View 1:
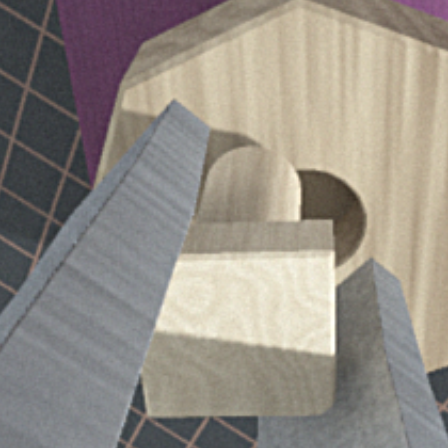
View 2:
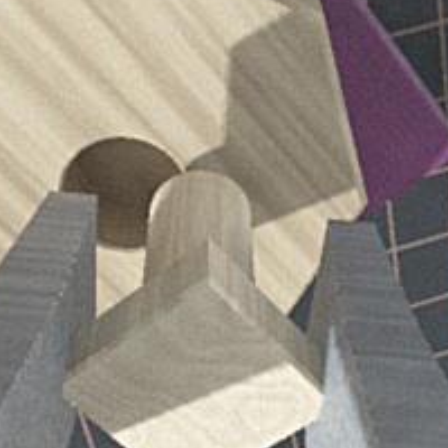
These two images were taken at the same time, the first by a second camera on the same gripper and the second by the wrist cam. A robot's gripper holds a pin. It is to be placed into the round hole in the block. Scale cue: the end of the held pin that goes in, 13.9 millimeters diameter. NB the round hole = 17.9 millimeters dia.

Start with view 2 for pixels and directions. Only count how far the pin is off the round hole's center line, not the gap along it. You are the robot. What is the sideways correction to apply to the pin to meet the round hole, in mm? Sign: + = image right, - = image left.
-11 mm
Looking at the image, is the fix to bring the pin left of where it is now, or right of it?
The fix is to bring it left.
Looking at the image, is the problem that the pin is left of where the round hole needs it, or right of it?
It's right of it.
